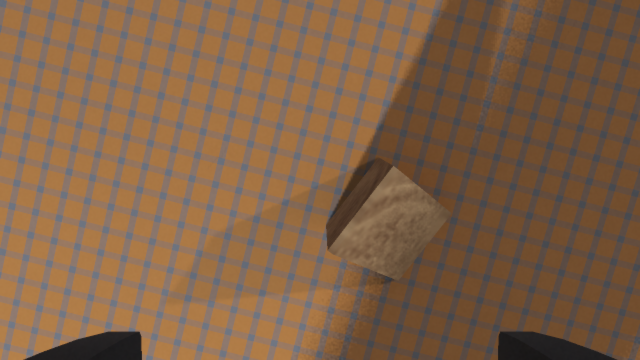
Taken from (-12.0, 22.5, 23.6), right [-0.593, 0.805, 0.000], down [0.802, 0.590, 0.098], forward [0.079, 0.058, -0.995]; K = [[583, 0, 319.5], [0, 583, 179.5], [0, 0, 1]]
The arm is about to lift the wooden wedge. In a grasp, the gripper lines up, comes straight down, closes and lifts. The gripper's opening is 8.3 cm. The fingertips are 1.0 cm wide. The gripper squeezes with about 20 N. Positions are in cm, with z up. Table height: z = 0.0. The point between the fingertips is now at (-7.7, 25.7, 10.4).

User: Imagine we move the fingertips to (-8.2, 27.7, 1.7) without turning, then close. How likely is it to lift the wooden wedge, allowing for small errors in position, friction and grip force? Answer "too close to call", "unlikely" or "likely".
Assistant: unlikely

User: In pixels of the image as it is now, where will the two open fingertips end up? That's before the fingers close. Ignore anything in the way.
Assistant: (262, 283) and (478, 283)

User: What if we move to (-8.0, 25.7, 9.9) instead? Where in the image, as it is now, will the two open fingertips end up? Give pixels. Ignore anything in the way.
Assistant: (157, 333) and (499, 332)

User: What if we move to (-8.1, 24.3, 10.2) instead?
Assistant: (108, 301) and (460, 301)
